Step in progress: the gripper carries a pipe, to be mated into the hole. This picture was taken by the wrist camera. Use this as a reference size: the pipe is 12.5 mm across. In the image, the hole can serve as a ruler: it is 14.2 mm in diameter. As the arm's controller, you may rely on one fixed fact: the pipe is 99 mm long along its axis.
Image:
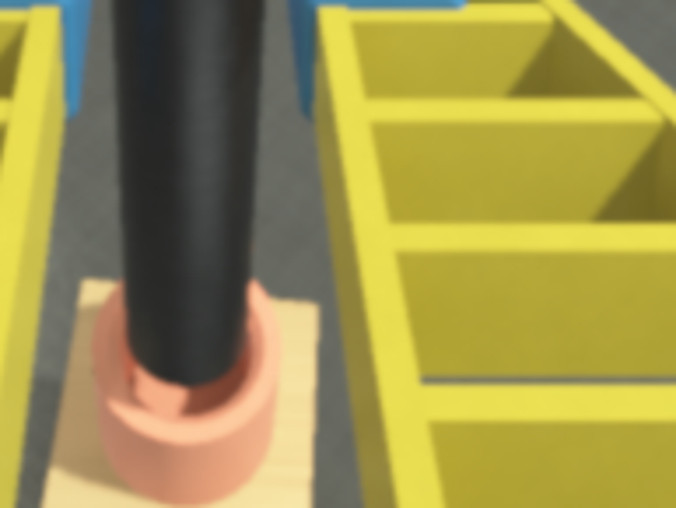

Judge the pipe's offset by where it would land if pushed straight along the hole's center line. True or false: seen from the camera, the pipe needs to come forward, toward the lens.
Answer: False

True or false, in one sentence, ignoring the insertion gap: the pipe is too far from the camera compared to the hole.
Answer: False, it is not too far from the camera.

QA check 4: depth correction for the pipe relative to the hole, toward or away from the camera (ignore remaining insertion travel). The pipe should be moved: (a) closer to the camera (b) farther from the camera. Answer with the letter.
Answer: b

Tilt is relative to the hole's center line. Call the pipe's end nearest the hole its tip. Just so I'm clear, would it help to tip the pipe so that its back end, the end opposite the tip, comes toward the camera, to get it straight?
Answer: Yes
